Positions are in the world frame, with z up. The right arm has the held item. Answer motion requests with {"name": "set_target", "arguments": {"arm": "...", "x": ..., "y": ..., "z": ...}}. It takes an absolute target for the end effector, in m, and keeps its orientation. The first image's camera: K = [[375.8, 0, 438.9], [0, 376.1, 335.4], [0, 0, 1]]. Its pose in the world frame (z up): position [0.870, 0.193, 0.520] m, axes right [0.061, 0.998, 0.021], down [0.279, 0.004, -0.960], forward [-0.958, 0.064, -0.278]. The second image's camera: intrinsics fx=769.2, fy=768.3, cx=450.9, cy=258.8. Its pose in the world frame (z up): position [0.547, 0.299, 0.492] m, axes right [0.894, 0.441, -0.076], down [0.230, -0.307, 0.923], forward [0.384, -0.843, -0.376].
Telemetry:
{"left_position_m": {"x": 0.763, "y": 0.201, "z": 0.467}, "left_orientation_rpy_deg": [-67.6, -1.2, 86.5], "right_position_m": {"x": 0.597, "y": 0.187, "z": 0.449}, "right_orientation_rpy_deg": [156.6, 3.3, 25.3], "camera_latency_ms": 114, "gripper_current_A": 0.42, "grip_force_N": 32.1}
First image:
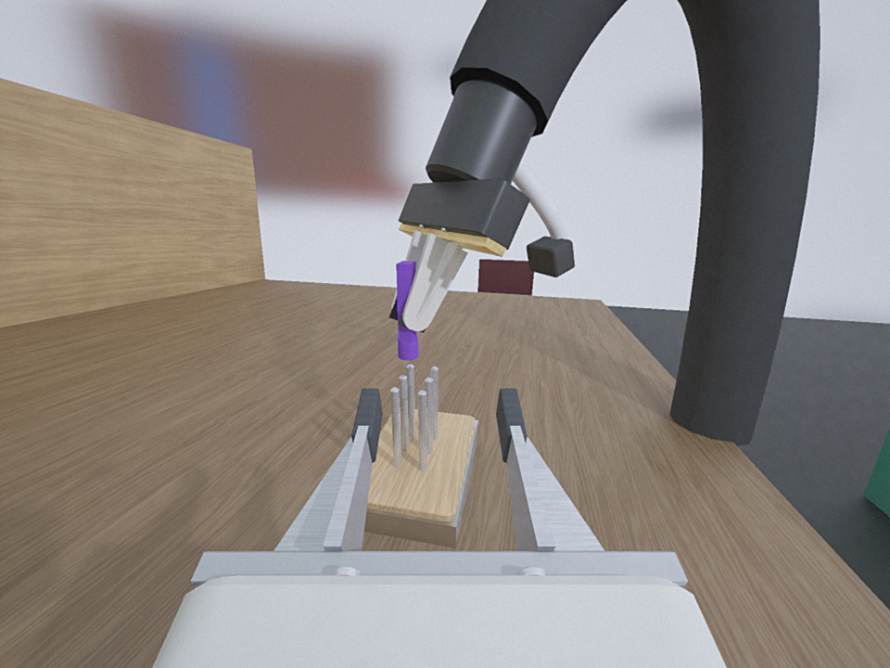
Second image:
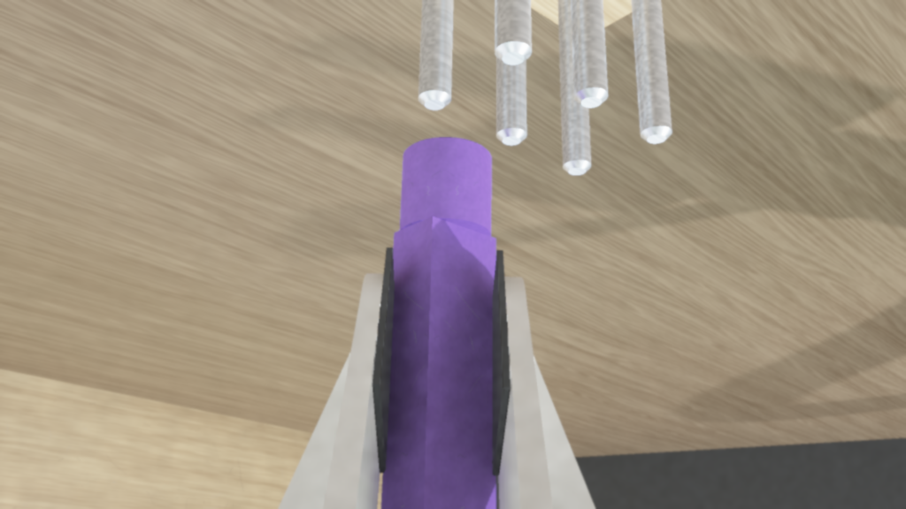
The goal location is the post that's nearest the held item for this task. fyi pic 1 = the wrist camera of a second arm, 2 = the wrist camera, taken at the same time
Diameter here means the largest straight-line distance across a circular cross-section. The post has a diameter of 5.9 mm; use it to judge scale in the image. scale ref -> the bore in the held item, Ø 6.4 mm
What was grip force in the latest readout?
32.1 N

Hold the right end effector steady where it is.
{"name": "set_target", "arguments": {"arm": "right", "x": 0.597, "y": 0.187, "z": 0.449}}
